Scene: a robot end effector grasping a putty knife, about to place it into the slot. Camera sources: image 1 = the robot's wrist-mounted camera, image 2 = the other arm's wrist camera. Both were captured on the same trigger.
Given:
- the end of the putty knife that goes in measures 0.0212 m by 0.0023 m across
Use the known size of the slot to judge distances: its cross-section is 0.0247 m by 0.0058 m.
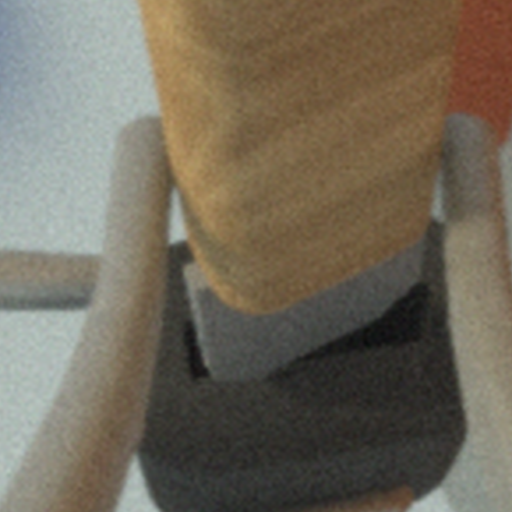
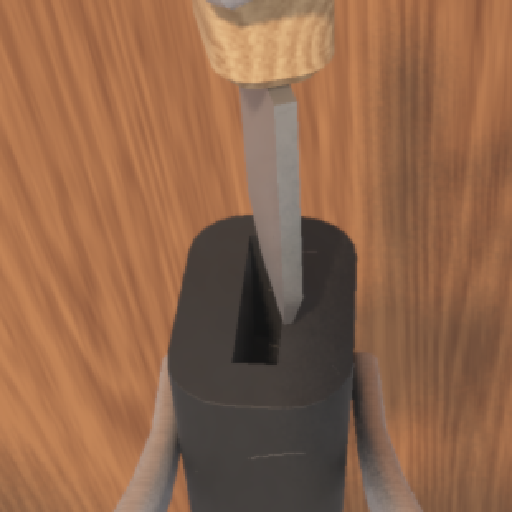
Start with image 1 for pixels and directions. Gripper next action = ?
Twist the putty knife 17.0° clockwise, as seen from its back end. Move the putty knife 1.9 mm away from the viewer. Then push it straight in.
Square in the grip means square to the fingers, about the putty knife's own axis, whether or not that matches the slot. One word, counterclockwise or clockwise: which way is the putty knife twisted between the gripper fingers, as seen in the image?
counterclockwise
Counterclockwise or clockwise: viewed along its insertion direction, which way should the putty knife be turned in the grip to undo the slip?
It should be turned clockwise in the grip.
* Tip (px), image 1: (312, 343)
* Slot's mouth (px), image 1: (311, 329)
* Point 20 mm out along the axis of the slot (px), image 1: (316, 269)
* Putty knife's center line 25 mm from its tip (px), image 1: (310, 260)
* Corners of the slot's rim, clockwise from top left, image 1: (180, 322), (429, 280), (441, 337), (190, 380)
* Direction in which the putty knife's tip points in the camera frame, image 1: [0.00, 0.34, 0.94]
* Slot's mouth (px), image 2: (262, 296)
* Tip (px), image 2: (276, 287)
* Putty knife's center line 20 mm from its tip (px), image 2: (269, 163)
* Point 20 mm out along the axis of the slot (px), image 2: (258, 172)
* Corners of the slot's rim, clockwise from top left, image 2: (249, 235), (290, 237), (277, 365), (231, 363)
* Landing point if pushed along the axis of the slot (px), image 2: (276, 298)
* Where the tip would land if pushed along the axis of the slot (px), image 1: (312, 349)
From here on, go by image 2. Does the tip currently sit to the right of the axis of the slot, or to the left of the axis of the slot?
Right
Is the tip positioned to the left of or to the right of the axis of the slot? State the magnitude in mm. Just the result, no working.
1.9 mm right
